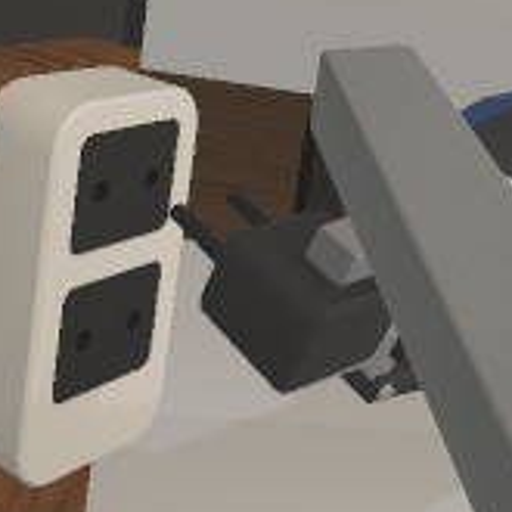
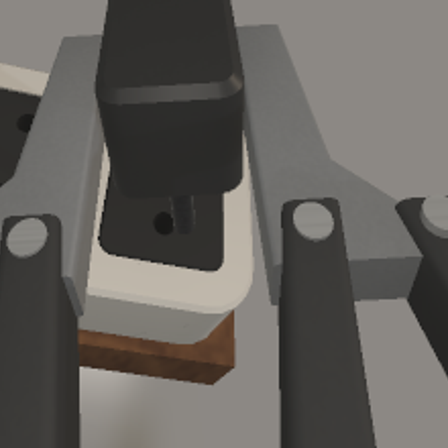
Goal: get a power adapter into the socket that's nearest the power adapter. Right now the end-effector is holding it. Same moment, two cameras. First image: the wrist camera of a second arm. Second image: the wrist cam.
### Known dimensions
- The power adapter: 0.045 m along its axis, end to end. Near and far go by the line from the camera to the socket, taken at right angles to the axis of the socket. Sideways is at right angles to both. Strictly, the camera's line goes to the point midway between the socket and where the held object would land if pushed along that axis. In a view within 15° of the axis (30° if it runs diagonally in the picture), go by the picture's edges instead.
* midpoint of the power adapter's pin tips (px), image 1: [204, 202]
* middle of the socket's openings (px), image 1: [127, 185]
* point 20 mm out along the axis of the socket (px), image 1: [194, 213]
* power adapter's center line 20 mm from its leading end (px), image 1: [264, 260]
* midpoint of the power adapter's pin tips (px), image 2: [183, 184]
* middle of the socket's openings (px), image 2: [167, 185]
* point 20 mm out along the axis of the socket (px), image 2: [189, 142]
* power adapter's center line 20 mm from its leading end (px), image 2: [177, 122]
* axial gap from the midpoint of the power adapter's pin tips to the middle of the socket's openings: 17 mm
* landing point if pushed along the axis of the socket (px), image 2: [164, 218]
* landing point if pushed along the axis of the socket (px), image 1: [149, 179]

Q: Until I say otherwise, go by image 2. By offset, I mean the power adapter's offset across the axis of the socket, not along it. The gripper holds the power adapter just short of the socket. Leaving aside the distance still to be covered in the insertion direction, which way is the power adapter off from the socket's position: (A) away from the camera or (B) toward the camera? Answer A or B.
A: B

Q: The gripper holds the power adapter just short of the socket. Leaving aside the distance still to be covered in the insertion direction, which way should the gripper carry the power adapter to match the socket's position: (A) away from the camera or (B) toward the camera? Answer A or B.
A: A

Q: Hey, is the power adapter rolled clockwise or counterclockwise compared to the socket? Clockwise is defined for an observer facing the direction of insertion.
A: counterclockwise

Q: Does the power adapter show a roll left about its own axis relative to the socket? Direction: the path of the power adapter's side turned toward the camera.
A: no

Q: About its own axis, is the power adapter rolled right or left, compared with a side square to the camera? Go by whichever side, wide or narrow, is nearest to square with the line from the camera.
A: left

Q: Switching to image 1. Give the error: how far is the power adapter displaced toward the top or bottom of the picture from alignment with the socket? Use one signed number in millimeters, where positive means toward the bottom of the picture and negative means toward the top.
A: -3 mm

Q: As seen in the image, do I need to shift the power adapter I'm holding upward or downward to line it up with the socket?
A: downward

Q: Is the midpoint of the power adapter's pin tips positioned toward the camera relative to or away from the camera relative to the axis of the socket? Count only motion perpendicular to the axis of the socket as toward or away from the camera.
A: away
